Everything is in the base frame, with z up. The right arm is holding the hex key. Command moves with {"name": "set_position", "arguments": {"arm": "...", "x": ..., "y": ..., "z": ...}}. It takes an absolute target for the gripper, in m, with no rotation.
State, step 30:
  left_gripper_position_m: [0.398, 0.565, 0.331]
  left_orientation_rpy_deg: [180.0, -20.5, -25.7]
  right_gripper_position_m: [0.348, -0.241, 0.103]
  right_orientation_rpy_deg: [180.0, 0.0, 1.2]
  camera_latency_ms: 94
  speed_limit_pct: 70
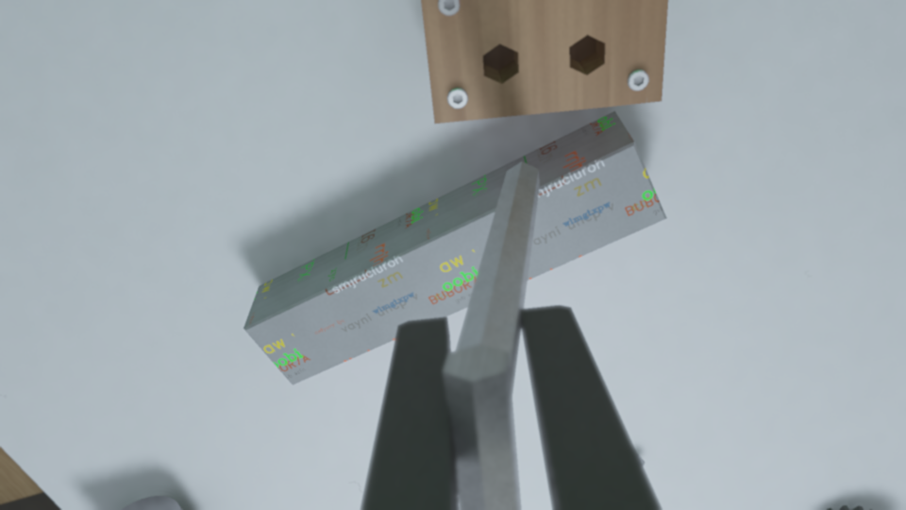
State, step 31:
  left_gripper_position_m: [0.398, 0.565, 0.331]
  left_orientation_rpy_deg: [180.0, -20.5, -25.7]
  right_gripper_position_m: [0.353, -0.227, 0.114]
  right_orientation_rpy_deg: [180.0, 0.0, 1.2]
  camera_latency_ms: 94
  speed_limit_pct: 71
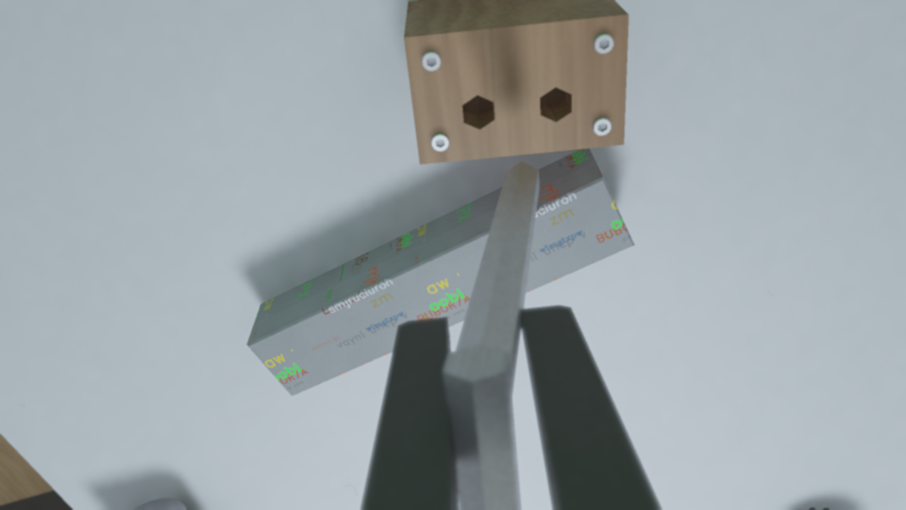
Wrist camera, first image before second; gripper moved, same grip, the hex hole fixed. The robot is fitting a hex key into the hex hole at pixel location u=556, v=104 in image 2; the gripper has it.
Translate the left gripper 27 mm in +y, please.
{"name": "set_position", "arguments": {"arm": "left", "x": 0.398, "y": 0.592, "z": 0.331}}
